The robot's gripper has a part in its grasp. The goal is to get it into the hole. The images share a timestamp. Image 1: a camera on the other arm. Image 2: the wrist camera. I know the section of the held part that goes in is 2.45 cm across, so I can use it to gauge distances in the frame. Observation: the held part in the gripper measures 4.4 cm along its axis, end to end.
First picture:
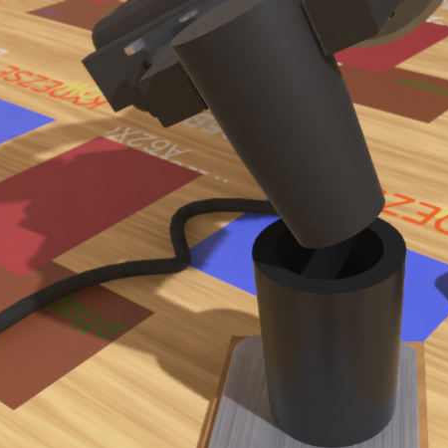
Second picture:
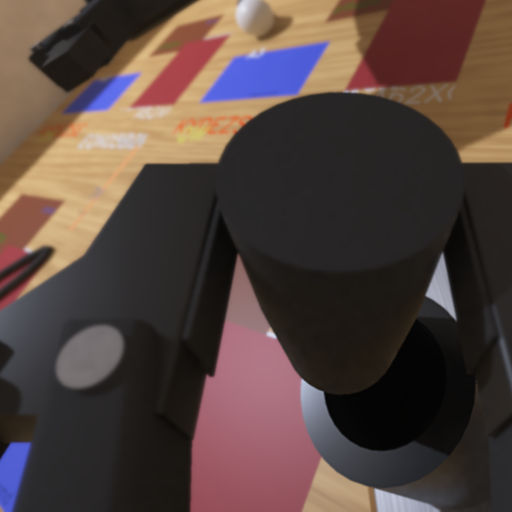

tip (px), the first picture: [340, 219]
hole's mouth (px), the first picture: [329, 247]
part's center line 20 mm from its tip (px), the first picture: [297, 133]
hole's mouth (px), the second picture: [381, 374]
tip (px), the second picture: [341, 334]
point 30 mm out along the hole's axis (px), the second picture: [306, 312]
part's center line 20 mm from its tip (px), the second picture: [341, 280]
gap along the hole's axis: 10.4 mm
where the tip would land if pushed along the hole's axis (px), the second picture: [363, 353]
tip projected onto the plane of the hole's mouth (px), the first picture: [341, 260]

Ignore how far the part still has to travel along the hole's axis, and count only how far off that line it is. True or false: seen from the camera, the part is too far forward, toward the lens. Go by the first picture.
True

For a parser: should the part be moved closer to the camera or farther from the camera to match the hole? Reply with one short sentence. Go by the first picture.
It should be moved farther from the camera.

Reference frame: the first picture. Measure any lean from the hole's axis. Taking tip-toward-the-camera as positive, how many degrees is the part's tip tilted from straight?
5 degrees

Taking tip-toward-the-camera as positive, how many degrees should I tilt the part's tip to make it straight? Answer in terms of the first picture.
-5 degrees

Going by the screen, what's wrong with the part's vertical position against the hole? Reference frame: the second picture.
It's high

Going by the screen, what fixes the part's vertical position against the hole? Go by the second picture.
Bring it lower

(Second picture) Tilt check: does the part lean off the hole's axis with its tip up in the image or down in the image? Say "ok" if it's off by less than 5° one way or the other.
ok
